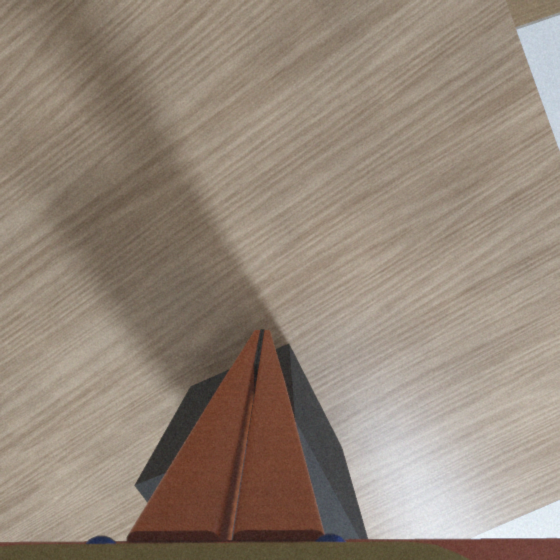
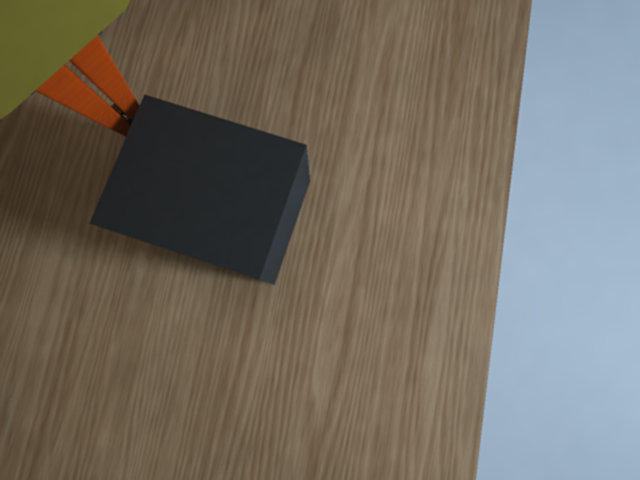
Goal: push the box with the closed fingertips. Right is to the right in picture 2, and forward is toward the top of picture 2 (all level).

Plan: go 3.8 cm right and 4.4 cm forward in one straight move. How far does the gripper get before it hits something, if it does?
All the way
